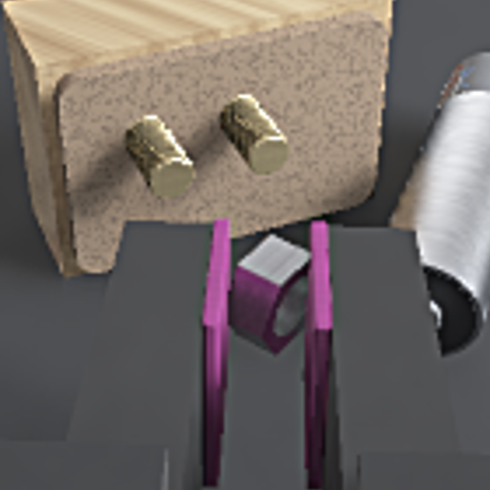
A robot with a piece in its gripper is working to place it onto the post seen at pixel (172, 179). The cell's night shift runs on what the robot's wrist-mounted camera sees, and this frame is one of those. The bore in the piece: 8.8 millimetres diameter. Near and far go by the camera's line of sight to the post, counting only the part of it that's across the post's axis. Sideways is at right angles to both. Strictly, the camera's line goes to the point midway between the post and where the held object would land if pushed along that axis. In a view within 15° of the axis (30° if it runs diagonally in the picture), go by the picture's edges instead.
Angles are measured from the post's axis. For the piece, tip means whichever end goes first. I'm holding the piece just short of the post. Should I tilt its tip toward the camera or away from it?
Away from the camera.
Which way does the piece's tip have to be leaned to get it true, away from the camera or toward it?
Away
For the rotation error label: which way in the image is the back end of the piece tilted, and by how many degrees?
Right, 28°
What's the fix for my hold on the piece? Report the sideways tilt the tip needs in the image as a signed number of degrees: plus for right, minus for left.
28°
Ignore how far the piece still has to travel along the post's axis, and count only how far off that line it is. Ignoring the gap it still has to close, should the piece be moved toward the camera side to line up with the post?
No
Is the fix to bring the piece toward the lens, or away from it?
Away from the lens, 10.5 mm.
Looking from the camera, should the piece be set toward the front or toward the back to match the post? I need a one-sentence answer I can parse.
It should be set toward the back.
